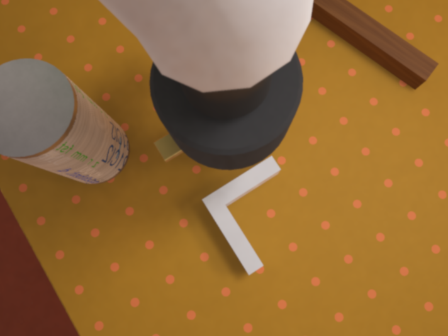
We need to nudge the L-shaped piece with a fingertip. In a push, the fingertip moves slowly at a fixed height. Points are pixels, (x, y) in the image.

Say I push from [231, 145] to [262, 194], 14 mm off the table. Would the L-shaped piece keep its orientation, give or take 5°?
No
